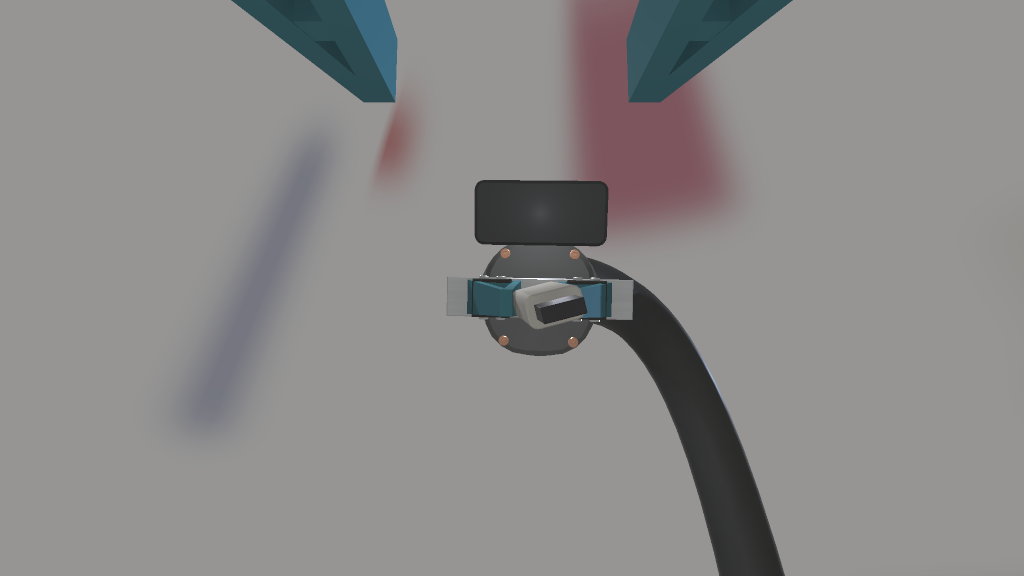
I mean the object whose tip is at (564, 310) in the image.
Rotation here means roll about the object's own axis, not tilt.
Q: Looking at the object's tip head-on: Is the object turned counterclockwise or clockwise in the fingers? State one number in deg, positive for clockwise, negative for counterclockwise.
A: -15
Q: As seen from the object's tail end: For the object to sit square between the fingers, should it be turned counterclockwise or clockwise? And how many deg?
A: Counterclockwise, 15°
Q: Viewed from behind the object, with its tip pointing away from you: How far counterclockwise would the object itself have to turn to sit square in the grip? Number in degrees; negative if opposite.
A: 15
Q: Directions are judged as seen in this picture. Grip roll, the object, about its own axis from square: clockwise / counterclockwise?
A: Counterclockwise
